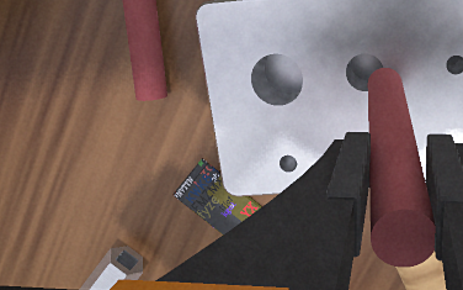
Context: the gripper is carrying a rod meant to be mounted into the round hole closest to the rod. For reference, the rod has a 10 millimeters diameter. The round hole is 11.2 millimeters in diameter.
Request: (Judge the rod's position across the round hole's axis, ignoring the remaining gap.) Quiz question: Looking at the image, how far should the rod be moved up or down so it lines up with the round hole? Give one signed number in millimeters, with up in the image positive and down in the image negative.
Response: +3.1 mm
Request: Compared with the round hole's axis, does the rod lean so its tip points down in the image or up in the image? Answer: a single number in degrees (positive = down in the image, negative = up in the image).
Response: -5.3
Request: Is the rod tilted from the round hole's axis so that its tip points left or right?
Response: left
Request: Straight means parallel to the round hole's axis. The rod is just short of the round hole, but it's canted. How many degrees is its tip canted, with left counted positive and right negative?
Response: +3.6°
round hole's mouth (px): [364, 72]
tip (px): [385, 84]
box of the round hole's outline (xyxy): [345, 53, 384, 91]
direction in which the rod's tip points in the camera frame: [0.02, -0.32, 0.95]
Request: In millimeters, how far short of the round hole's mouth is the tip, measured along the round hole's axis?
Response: Can't tell exactly when looking along the axis: probably 0 to 6 mm. A look from the side would settle it.
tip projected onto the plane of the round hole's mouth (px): [385, 83]
